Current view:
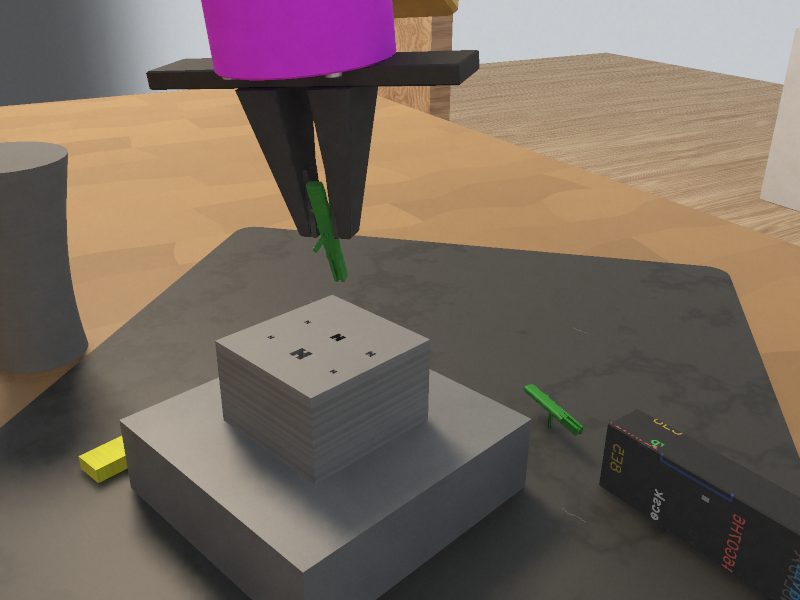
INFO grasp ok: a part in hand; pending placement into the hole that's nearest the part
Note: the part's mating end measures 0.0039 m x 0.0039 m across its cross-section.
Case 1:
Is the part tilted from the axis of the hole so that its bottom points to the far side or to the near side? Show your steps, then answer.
If it were straight, the part would be seen about 66° from end-on
It's seen about 54° from end-on
Its rear end leans 66 - 54 = 12° to the near side, so its bottom points to the far side
Answer: far side
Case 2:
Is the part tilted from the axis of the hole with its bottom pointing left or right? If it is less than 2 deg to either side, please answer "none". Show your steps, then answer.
Bottom at (341, 278)
30 mm back along its center line: (321, 208)
If it were straight, that would be at (339, 198)
The difference has a component of 18.2 px left
At about 2.97 px/mm, that's 18.2 / 2.97 = 6.1 mm
Its rear end leans asin(6.1 / 30) = 12° that way, so its bottom points right
Answer: right
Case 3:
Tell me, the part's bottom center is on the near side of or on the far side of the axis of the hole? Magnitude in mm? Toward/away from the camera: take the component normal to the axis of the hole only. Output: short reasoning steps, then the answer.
Bottom at (341, 278), hole at (338, 337)
Gap along the axis ≈ 26.7 mm
Pushed straight in, it lands at (343, 344)
Its miss has a component of 7.2 px to the near side
Scale that way ≈ 1.27 px/mm
Offset = 7.2 / 1.27 = 5.7 mm
Answer: near side, 5.7 mm
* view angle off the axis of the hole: 62 deg
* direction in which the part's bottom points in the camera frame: [0.18, 0.76, 0.62]
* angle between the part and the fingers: 13 deg
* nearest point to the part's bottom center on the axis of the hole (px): (336, 272)
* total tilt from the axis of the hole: 17 deg
